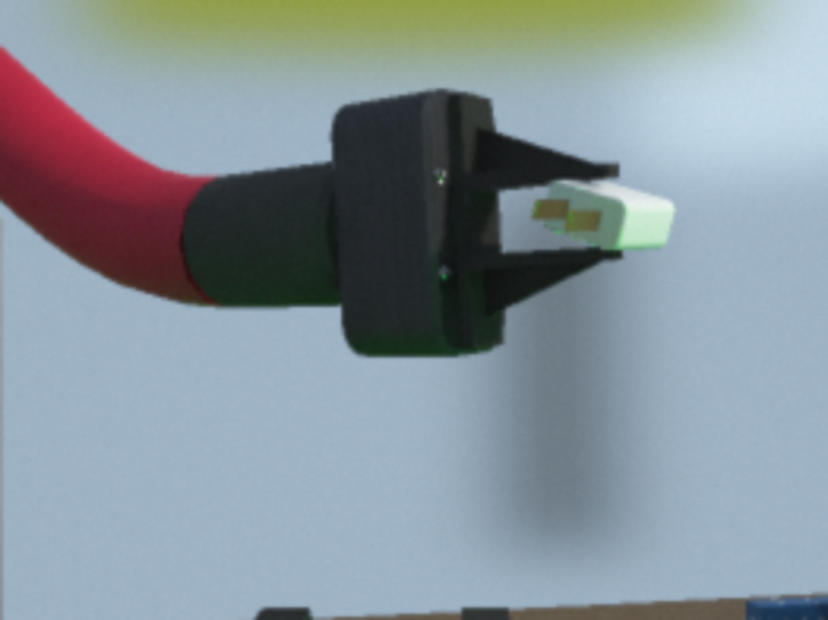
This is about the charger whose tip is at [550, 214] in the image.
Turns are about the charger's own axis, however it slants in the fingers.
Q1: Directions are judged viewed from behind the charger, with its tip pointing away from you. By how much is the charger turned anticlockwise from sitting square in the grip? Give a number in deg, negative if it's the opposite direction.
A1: 19.2
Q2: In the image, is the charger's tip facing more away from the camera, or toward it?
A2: toward
